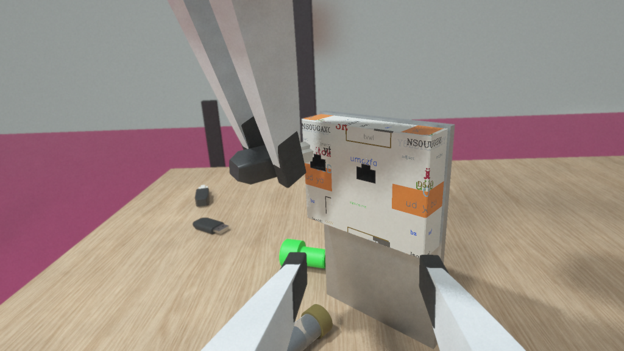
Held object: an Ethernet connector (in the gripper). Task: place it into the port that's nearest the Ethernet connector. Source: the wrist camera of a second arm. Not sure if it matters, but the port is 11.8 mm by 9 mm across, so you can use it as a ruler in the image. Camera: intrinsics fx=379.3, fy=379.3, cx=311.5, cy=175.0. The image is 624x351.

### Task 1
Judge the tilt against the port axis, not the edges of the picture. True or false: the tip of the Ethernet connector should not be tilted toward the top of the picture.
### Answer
False
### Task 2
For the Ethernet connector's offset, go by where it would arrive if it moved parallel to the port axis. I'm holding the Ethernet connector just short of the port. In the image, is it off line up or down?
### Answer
up
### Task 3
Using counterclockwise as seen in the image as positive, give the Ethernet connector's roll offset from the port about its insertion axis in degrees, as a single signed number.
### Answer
-14
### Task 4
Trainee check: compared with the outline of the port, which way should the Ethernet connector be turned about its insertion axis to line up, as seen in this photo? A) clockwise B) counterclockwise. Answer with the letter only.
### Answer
B
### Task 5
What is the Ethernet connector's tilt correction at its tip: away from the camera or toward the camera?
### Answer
The tip needs 8° away from the camera.
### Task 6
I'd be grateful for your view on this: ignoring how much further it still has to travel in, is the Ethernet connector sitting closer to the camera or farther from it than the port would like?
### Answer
closer
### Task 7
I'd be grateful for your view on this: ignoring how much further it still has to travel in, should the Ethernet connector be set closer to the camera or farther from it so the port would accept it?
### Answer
farther
